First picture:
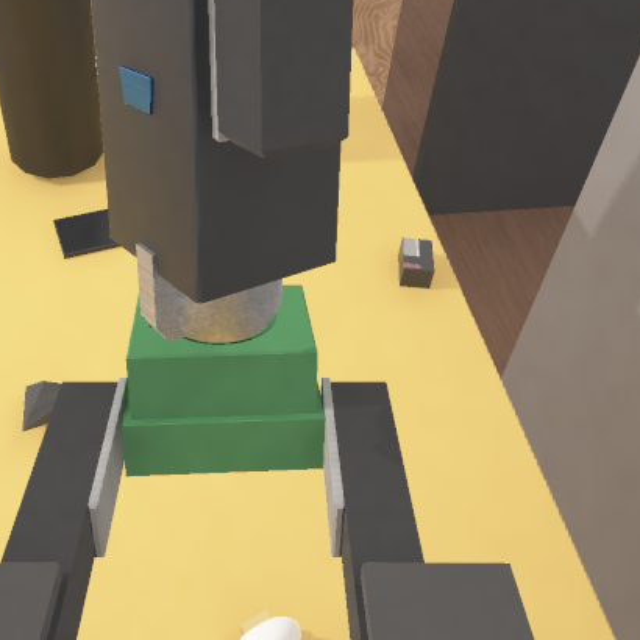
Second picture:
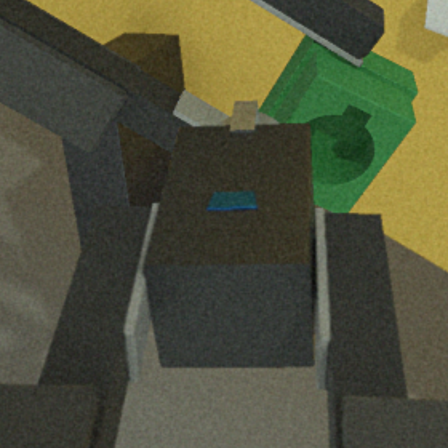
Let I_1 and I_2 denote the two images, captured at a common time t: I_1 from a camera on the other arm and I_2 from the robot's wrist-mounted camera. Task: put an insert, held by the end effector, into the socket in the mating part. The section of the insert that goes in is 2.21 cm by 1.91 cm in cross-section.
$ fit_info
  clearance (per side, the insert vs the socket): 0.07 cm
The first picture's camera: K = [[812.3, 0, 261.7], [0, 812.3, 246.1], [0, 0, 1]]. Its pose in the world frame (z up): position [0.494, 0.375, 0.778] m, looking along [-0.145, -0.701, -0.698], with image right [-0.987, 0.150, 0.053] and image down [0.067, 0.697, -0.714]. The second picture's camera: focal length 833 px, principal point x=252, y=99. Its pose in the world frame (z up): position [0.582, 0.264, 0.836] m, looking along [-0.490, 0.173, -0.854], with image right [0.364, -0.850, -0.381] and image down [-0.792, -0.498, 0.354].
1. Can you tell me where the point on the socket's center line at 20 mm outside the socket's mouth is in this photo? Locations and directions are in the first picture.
x=218, y=216
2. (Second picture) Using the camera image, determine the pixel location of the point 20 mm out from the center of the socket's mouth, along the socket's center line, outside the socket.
x=335, y=202
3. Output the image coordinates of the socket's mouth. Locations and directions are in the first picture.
x=221, y=317
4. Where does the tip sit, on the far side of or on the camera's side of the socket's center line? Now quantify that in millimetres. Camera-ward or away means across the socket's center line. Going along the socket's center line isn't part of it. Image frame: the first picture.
Camera's side, 21.3 mm
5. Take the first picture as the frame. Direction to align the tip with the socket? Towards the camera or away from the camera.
Away
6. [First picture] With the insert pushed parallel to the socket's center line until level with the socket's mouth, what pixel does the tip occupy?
x=222, y=378
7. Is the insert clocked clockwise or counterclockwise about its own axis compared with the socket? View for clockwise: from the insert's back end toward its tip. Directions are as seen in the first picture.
Counterclockwise
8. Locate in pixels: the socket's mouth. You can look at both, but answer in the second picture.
x=332, y=150
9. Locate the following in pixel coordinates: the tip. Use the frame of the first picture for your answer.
x=221, y=316
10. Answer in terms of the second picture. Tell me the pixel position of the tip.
x=251, y=141
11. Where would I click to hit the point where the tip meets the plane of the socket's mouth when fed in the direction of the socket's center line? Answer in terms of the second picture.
x=253, y=114
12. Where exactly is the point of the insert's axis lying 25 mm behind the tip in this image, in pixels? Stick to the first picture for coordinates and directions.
x=218, y=164
